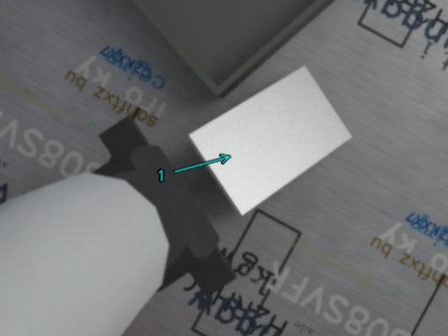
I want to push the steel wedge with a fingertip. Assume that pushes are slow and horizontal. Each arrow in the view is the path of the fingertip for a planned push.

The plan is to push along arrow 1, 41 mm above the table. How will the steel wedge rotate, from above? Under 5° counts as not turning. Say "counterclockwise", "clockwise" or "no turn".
no turn
